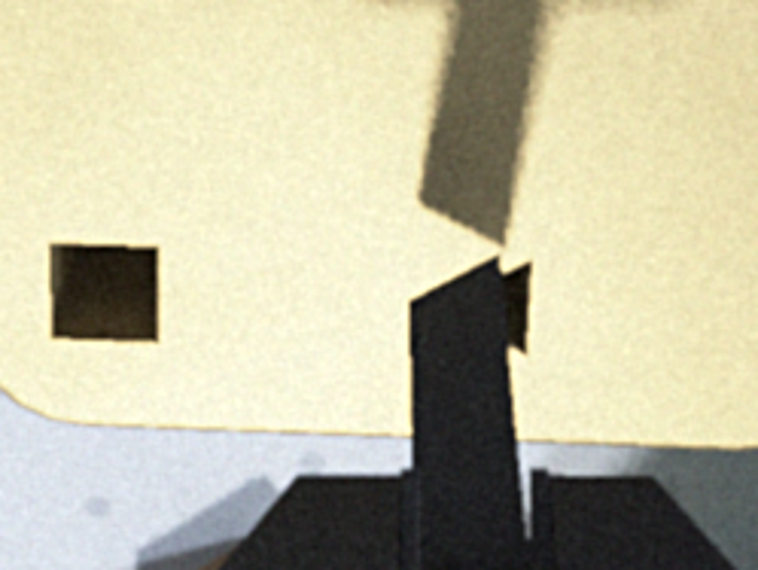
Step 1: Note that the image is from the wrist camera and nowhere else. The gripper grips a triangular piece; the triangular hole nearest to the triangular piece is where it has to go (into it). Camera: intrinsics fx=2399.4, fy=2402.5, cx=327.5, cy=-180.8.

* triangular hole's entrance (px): (498, 307)
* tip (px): (468, 300)
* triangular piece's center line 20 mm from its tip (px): (479, 456)
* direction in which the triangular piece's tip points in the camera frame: [0.02, -0.32, 0.95]
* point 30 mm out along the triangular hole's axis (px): (512, 546)
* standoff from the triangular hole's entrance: 6.3 mm
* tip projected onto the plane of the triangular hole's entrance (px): (467, 257)

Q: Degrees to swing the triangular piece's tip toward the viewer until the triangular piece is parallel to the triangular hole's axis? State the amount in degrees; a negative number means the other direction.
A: 0.0

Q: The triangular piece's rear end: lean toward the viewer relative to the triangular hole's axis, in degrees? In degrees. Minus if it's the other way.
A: 0.0

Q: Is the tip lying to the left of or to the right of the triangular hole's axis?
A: left

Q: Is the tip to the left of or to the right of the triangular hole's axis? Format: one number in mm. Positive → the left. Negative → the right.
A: 2.1

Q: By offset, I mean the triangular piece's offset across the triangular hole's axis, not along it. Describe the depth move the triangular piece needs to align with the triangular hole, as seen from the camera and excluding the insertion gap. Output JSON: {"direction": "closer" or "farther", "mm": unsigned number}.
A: {"direction": "farther", "mm": 4.4}
